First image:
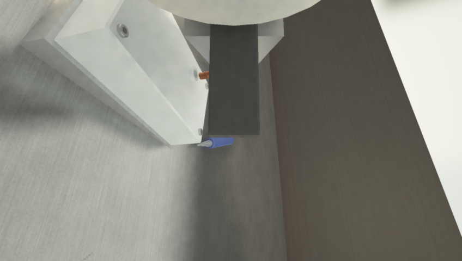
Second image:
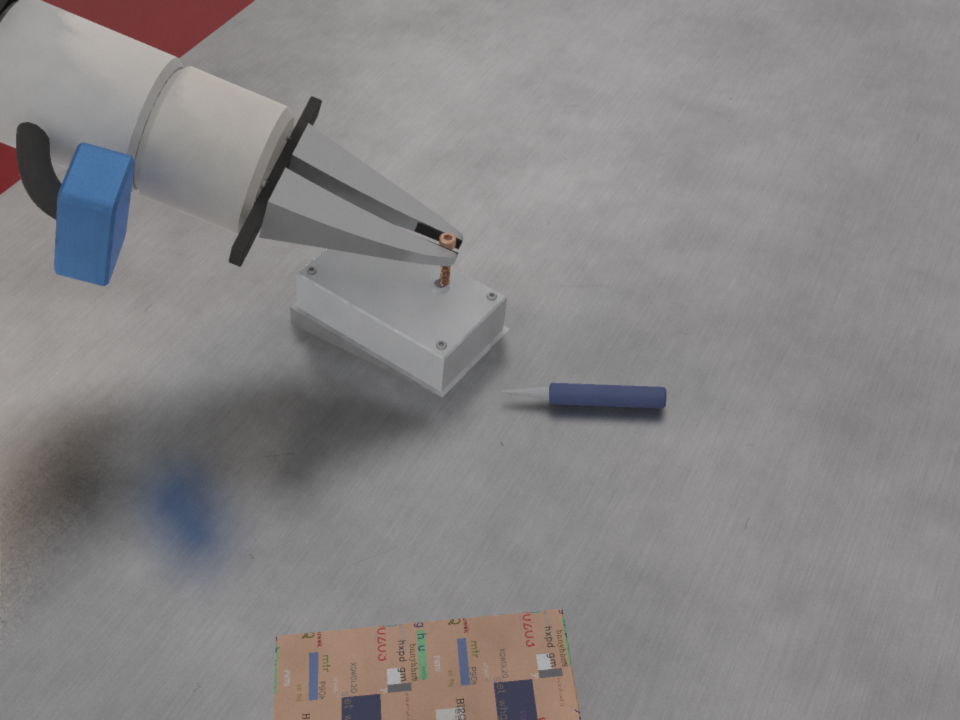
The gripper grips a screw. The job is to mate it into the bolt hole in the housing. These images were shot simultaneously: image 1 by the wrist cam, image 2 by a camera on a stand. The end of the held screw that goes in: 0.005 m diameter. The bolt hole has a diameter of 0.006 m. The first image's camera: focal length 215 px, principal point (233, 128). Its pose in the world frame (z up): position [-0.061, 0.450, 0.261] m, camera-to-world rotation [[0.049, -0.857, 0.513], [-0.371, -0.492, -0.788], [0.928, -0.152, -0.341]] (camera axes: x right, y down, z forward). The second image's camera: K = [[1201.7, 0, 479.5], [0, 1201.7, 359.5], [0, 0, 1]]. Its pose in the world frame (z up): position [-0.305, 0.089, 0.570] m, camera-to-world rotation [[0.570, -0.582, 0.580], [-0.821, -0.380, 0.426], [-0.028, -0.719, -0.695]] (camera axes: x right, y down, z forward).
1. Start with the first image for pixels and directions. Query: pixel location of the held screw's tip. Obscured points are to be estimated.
(199, 76)

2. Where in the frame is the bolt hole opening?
(195, 73)

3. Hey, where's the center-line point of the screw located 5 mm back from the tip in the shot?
(206, 75)

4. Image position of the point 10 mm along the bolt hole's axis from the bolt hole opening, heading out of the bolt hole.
(209, 71)

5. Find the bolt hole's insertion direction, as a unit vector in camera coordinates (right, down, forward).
[-0.97, 0.09, 0.24]

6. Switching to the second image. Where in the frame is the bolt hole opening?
(440, 283)

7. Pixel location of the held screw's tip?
(444, 282)

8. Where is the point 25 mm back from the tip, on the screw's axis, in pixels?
(447, 244)

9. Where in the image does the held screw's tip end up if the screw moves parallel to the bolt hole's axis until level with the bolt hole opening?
(444, 286)

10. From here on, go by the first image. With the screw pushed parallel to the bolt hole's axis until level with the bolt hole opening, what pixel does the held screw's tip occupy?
(196, 76)

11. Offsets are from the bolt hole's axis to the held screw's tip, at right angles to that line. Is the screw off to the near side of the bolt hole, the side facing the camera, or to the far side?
far

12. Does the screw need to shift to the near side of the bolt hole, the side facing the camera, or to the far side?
near

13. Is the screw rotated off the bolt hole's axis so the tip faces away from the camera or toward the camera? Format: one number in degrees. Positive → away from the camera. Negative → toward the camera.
0
